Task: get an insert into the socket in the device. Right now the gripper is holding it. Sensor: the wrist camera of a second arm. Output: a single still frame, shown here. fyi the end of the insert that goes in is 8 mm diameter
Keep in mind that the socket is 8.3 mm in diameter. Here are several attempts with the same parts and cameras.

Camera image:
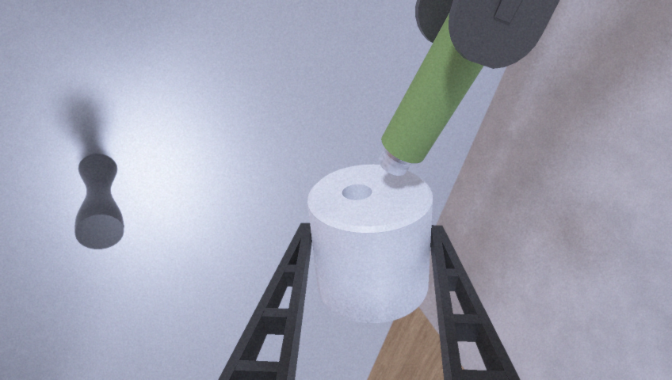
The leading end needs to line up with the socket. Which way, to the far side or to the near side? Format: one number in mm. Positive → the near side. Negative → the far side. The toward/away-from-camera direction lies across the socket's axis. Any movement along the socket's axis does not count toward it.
-1.0
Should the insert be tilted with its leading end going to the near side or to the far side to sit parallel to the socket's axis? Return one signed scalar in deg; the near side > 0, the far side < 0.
+8
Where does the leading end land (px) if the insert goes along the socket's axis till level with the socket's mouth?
(392, 192)
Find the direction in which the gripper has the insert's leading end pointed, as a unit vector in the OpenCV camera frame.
[-0.36, 0.71, 0.60]

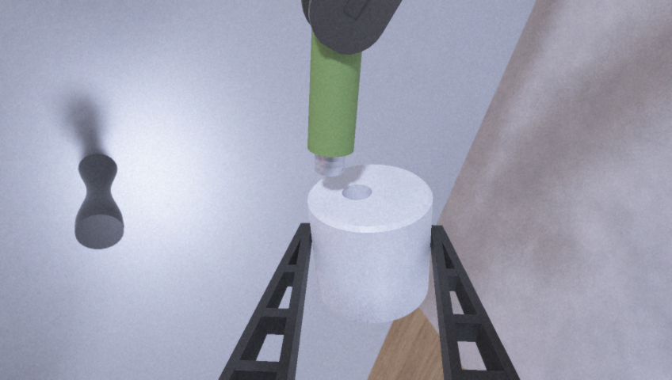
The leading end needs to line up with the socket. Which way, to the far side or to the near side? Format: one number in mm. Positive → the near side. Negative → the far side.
-0.5
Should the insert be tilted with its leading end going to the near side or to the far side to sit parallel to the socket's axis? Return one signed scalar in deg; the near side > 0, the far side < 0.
-5
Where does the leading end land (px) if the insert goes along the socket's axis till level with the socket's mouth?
(331, 194)
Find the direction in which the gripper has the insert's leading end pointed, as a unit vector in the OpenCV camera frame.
[-0.06, 0.90, 0.44]

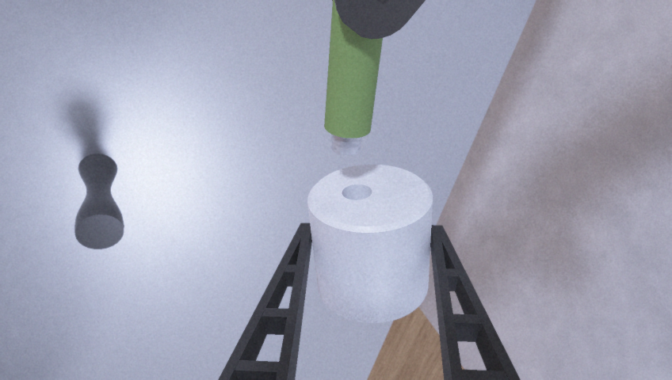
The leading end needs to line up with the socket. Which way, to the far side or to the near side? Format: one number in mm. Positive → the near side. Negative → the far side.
+2.6
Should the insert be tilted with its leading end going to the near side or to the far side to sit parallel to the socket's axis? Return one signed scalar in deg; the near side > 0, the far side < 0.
+3
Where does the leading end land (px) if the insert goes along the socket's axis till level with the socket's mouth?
(347, 187)
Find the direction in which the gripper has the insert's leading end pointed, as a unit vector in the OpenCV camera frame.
[-0.08, 0.83, 0.56]

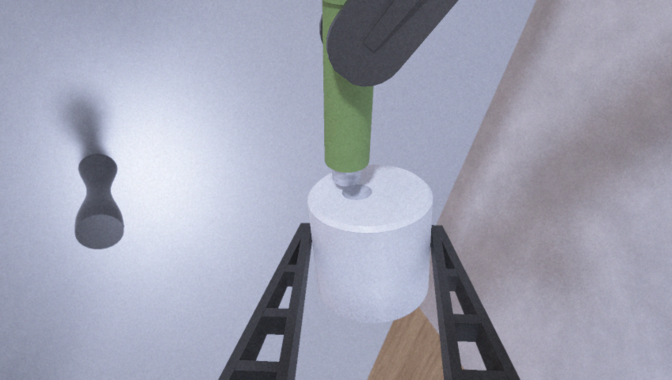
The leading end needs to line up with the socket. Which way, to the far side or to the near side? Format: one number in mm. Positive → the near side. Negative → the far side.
+3.1
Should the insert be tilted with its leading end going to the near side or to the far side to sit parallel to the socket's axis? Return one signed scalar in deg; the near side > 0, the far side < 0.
+7
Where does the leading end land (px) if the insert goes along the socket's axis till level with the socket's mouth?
(347, 186)
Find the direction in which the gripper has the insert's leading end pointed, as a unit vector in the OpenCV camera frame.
[0.00, 0.79, 0.61]

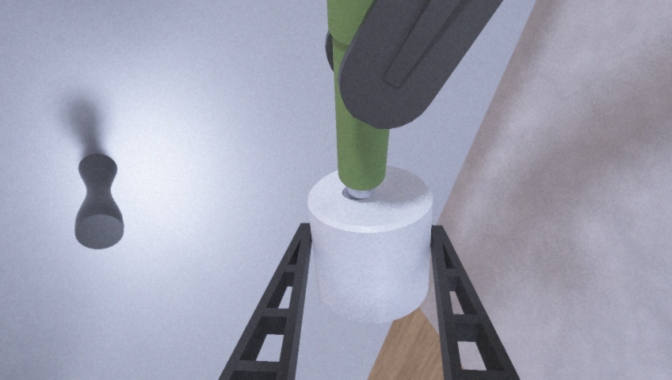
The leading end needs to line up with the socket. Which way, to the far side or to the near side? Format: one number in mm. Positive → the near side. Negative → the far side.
-3.1
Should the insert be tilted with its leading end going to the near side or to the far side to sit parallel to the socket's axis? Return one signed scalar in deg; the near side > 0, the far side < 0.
+22
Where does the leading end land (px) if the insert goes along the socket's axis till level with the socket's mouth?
(361, 197)
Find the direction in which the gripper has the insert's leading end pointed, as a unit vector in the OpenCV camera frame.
[0.03, 0.60, 0.80]
